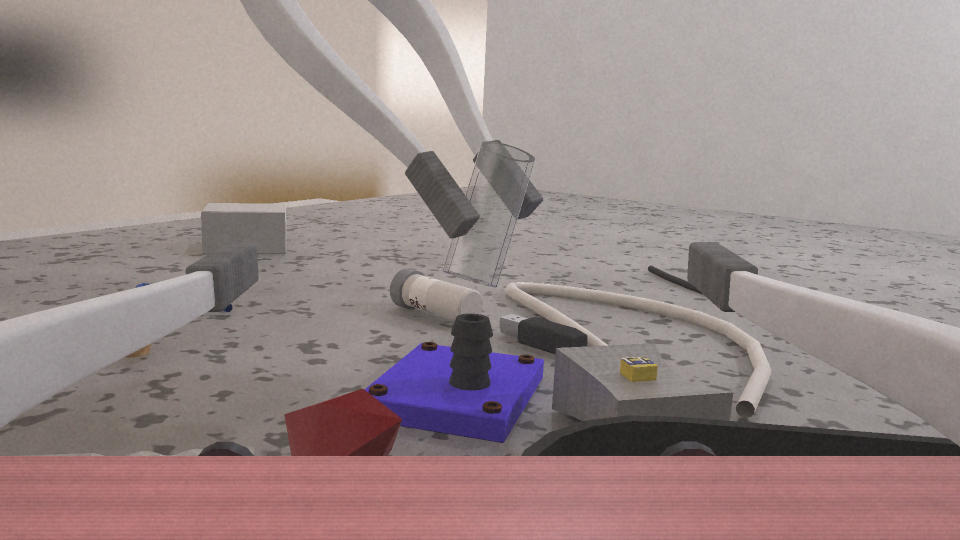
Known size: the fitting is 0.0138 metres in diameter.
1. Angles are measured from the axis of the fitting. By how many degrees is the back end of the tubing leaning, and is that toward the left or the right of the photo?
14°, toward the right.
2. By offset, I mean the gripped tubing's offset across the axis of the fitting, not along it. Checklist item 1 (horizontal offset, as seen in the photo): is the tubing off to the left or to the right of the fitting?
Left
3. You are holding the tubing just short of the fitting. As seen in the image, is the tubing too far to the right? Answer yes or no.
No
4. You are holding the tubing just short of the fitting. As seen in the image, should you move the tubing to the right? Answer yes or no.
Yes
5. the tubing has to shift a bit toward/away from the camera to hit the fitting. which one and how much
away, 6.4 mm
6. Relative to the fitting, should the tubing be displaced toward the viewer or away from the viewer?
Away from the viewer
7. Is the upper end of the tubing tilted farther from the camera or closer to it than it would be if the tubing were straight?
farther
